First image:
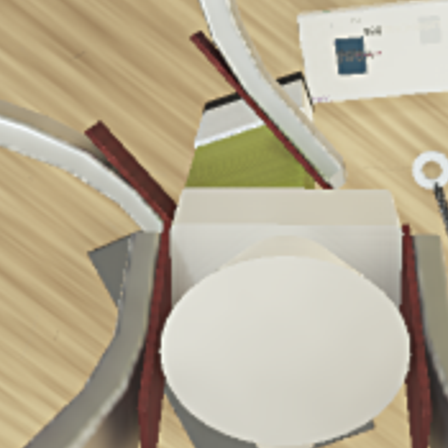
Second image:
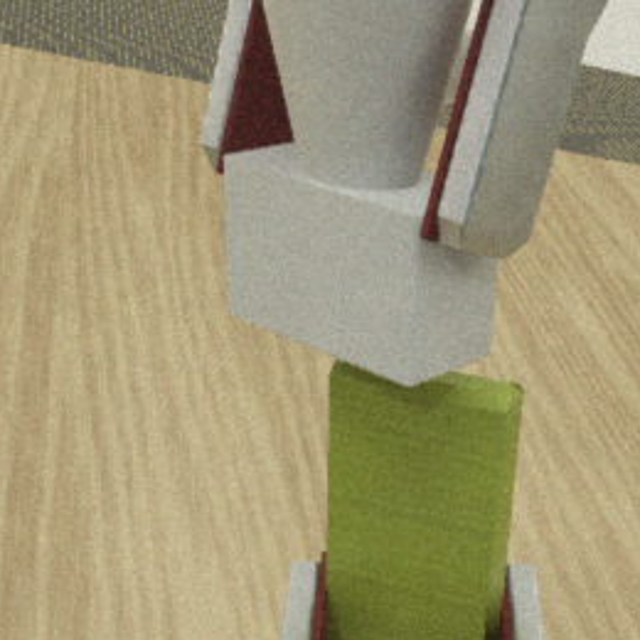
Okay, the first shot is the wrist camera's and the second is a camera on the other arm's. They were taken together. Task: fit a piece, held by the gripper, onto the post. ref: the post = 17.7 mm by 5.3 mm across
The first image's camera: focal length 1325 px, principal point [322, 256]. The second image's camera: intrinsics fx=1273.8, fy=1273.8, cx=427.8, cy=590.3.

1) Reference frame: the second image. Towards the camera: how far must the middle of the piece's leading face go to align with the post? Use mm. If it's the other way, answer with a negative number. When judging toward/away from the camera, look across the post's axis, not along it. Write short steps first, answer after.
The second image: leading end at [356, 334], post at [426, 372]
The first image: leading end at [286, 236], post at [240, 261]
Let g be the gap along the axis, d the offset away from the second image's camera, and s the offset to the right in the second image
s ≈ -6.7 mm
In the second image it looks 3.0 mm out along the axis: 0.93 g + 0.38 d + 0.01 s = 3.0
In the first image it looks 4.9 mm across the axis (right is positive): 0.75 d - 0.66 s = 4.9
Solving: g = 3.0 mm, d = 0.6 mm
Final answer: 0.6
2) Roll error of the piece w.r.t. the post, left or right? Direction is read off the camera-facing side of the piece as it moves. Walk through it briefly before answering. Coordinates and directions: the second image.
Across its leading end, its midline runs from [269, 300] to [453, 372]
Matched to the post, that would run from [243, 311] to [476, 359]
So it's rolled about 19° left
Final answer: Left
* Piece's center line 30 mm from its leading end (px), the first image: [285, 331]
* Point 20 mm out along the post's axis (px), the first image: [233, 322]
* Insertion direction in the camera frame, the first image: [-0.02, -0.31, 0.95]
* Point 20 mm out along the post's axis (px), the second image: [439, 152]
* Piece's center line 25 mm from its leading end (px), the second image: [363, 45]
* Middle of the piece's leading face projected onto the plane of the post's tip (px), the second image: [355, 366]
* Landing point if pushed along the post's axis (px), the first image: [286, 228]
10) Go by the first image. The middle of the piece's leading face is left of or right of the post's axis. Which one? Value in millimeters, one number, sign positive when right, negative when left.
5.1
